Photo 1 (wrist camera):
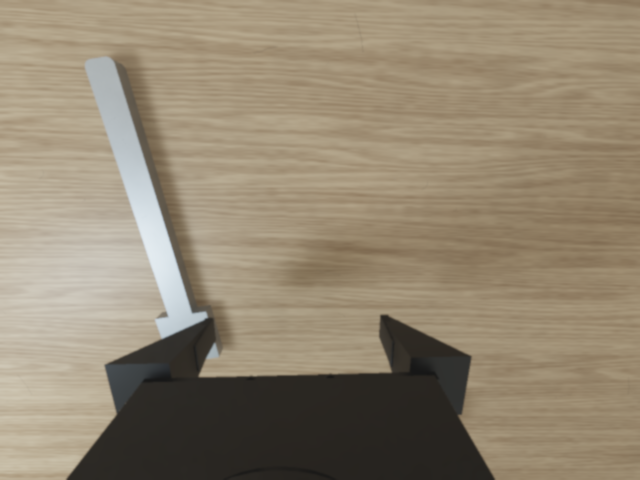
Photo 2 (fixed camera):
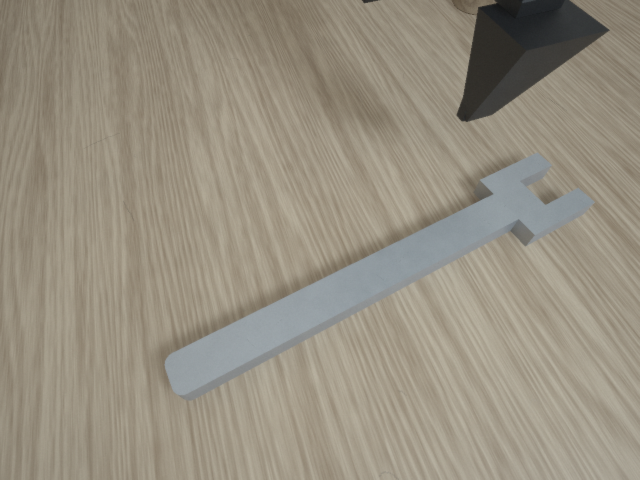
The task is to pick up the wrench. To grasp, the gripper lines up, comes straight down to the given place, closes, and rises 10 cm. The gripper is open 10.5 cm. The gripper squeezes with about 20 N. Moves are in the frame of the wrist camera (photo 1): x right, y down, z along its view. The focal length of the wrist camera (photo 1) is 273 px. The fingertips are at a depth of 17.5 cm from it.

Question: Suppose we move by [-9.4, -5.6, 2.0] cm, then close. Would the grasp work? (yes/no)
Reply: yes

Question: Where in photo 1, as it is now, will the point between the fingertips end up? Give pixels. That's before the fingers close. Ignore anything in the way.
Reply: [169, 239]

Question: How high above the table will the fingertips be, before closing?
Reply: 0.5 cm

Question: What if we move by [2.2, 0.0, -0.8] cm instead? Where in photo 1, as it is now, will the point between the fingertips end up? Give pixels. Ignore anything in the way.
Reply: [333, 331]

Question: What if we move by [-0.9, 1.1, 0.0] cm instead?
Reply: [283, 345]

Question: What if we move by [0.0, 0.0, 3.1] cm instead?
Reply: [301, 314]
